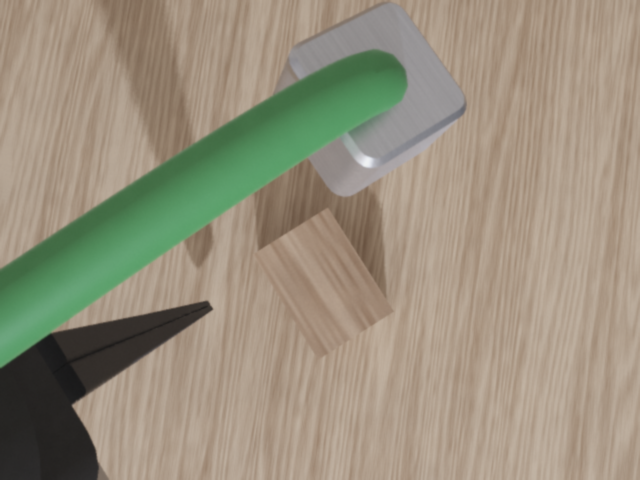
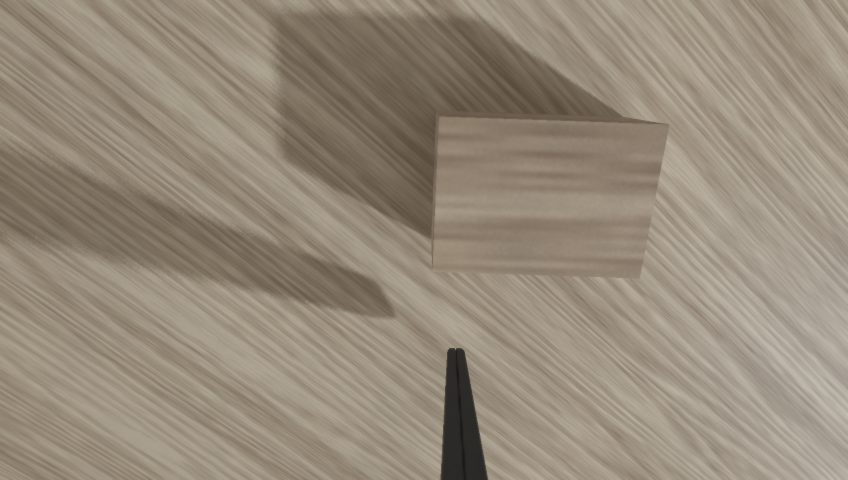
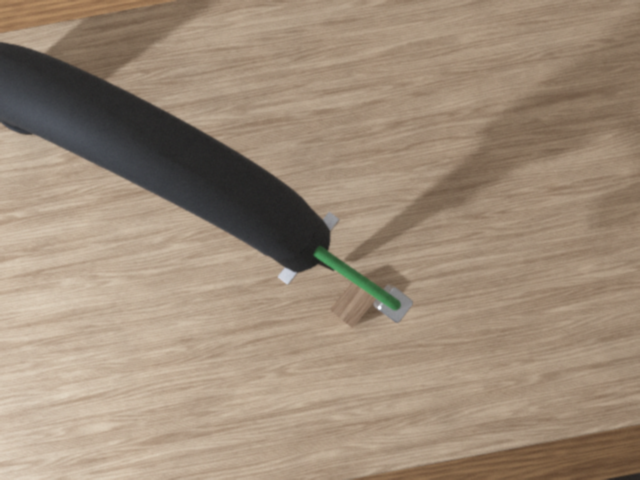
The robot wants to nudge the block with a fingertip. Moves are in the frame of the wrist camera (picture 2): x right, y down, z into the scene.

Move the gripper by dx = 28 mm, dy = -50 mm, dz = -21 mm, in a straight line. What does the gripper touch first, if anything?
The block

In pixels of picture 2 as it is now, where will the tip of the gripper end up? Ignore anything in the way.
(567, 186)

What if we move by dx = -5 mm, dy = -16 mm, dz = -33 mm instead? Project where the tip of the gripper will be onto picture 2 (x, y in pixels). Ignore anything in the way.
(444, 325)
